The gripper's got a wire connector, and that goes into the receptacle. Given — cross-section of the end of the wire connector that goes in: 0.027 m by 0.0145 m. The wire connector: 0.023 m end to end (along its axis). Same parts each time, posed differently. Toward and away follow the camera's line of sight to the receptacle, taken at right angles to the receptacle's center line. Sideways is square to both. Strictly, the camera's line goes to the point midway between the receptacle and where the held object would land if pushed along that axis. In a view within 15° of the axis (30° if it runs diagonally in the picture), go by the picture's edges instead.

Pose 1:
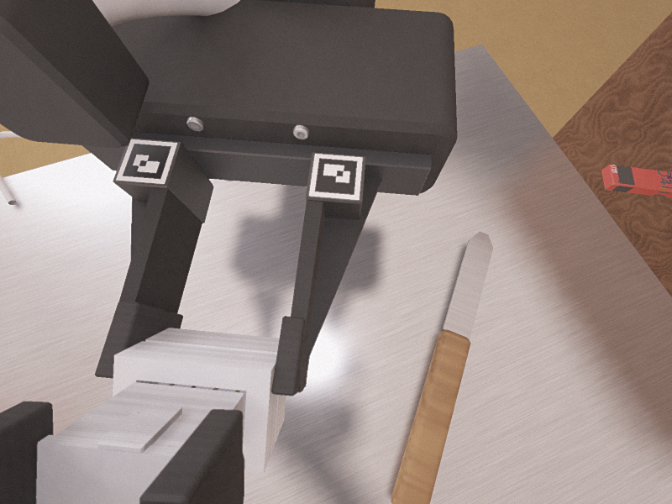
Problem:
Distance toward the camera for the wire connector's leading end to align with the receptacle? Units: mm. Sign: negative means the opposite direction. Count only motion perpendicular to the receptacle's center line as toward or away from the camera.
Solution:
0
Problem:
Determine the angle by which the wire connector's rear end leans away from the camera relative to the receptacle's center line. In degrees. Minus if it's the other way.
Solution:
0
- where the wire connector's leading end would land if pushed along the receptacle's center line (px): (189, 414)
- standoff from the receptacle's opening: 1 mm

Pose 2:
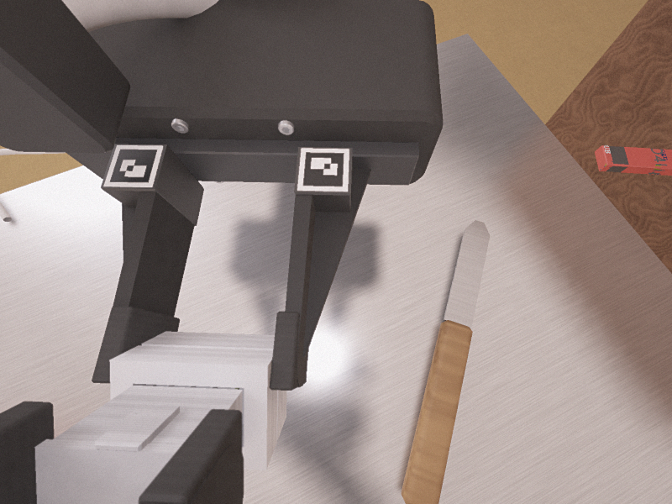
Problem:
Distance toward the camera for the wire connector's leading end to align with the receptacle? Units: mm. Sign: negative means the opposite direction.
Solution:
0
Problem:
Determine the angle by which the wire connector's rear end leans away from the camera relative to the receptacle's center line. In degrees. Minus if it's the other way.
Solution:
0
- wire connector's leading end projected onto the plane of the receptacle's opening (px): (188, 415)
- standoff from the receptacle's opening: 0 mm
